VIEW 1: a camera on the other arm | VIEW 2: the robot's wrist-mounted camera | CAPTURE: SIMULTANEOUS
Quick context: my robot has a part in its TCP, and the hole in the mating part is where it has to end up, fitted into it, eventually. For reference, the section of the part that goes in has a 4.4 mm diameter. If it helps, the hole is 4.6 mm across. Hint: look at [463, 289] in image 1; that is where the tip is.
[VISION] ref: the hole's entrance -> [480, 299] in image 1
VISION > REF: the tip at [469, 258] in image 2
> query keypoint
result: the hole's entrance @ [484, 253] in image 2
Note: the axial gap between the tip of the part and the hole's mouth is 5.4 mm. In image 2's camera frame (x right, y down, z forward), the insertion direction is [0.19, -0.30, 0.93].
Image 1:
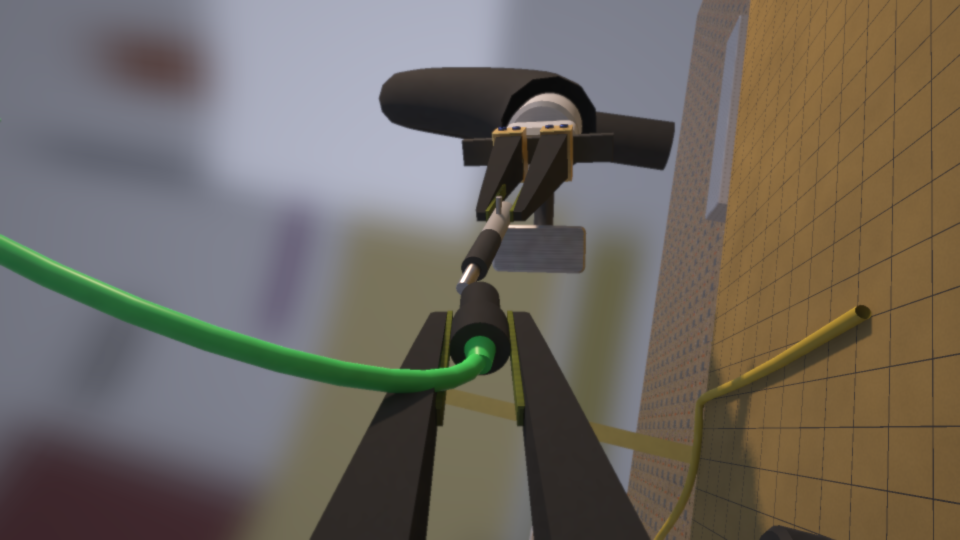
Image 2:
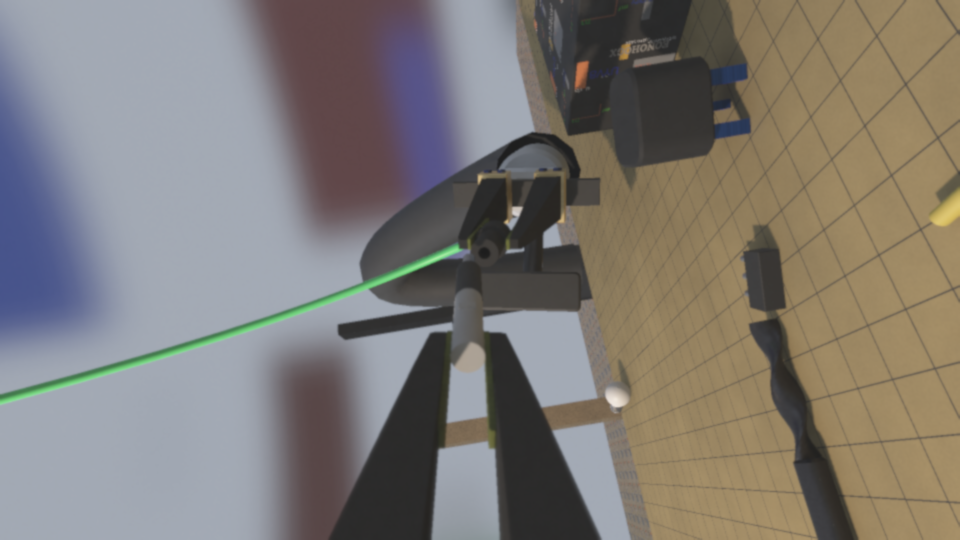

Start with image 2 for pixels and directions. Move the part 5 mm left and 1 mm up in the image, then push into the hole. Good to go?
Not yet. That move goes the wrong way. Swing the part's back end 12 deg left and 2 deg up in the image, pivoting on its tip. Shift the part 5 mm right and 1 mm up in the image. Then slide it straight in.

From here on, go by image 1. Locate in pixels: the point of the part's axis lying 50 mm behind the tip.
[495, 228]

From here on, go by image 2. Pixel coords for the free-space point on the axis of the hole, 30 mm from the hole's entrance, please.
[466, 278]

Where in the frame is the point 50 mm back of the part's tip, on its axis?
[468, 318]

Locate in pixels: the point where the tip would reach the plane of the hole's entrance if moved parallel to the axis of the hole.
[472, 254]

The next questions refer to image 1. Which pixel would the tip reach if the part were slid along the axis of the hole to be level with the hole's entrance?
[462, 297]
